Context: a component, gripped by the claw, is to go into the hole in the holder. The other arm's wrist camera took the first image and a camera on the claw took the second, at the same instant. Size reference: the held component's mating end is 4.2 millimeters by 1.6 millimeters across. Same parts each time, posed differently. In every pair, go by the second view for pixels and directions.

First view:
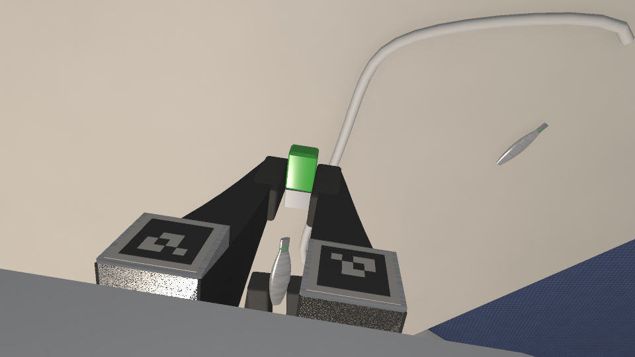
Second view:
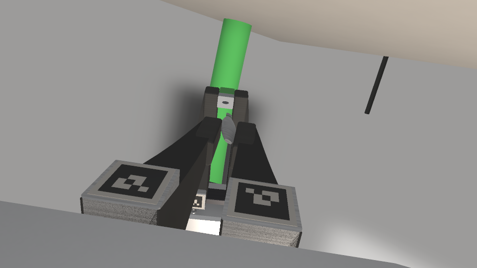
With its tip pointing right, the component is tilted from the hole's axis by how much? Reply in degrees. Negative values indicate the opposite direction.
-1

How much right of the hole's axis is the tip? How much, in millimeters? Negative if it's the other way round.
3.4

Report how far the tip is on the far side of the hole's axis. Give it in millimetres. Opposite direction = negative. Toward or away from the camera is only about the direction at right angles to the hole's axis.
1.7

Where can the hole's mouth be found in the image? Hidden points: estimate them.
(225, 102)

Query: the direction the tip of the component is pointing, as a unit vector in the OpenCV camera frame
[-0.02, -0.37, 0.93]

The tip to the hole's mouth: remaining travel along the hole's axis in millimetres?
17.8 mm

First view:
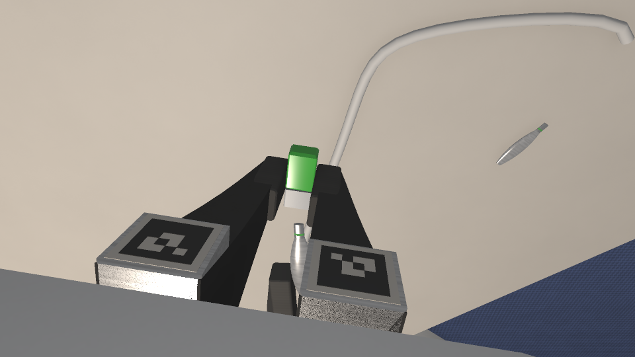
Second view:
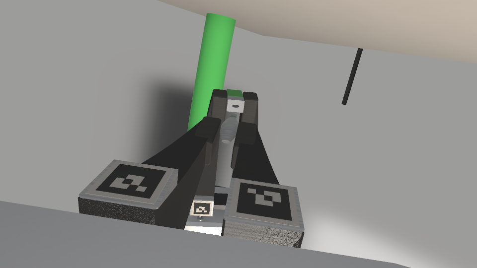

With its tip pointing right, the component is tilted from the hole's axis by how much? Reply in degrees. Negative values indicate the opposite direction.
8

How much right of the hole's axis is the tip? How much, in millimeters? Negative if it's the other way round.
-2.2

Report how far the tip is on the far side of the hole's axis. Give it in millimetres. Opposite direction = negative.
2.2

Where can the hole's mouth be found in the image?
(235, 106)

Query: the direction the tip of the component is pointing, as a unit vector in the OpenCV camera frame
[0.08, -0.38, 0.92]

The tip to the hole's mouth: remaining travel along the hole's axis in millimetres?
8.4 mm
